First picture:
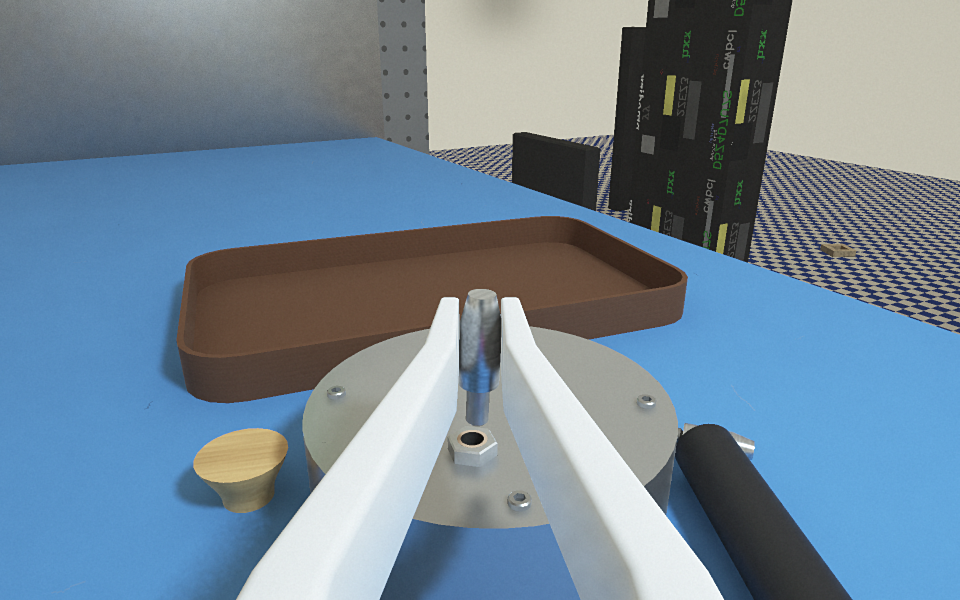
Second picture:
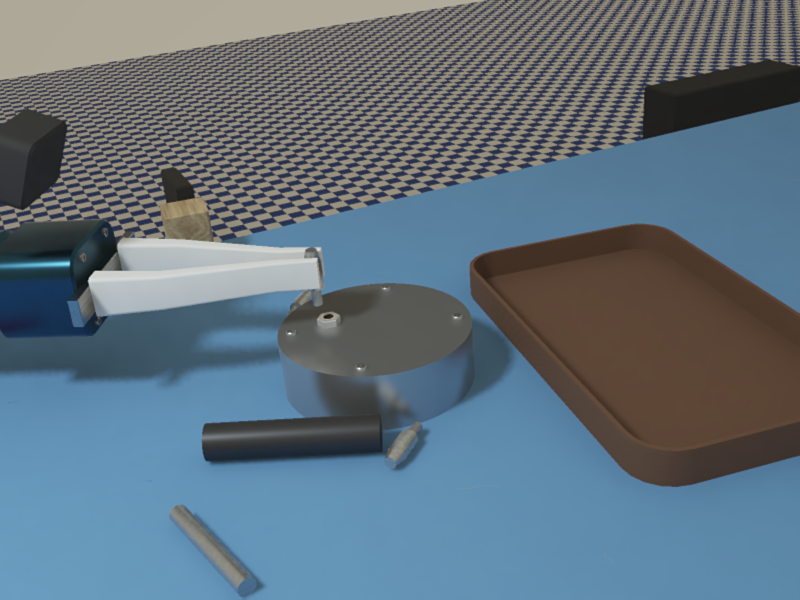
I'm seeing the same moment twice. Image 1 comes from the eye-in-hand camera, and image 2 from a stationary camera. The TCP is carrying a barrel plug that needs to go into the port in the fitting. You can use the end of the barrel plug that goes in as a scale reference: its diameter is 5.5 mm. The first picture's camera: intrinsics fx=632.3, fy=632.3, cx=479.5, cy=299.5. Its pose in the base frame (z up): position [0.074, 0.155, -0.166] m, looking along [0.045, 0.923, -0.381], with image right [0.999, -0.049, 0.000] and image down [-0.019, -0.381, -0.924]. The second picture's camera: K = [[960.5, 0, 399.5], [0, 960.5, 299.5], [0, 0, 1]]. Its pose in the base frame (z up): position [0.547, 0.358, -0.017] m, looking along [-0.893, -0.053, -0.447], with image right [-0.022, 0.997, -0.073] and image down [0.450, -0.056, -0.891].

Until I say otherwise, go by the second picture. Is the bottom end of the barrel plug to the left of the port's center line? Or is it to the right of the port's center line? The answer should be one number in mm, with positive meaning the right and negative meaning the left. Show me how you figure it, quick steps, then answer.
Lower end at (318, 305), port at (328, 316)
Gap along the axis ≈ 8.0 mm
Pushed straight in, it lands at (319, 317)
Its miss has a component of 8.7 px to the left
Scale that way ≈ 1.82 px/mm
Offset = 8.7 / 1.82 = 4.8 mm
Answer: -4.8
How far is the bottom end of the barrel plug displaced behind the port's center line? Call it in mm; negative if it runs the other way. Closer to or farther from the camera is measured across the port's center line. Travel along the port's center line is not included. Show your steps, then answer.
The second picture: lower end at (318, 305), port at (328, 316)
The first picture: lower end at (476, 422), port at (472, 438)
Let g be the gap along the axis, d the offset away from the second picture's camera, and s the offset to the right in the second picture
s ≈ -4.8 mm
In the second picture it looks 7.0 mm out along the axis: 0.89 g + 0.46 d = 7.0
In the first picture it looks 1.1 mm across the axis (right is positive): -0.98 d - 0.18 s = 1.1
Solving: g = 8.0 mm, d = -0.2 mm
Answer: -0.2
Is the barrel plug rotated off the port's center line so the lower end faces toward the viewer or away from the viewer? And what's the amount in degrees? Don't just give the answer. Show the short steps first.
If it were straight, the barrel plug would be seen about 64° from end-on
It's seen about 62° from end-on
Its tail end leans 64 - 62 = 2° toward the viewer, so its lower end points away from the viewer
Answer: away, 2 deg
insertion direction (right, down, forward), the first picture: [0.00, 0.92, 0.38]
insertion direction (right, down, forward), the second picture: [0.07, 0.89, 0.45]
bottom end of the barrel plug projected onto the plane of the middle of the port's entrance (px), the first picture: (476, 449)
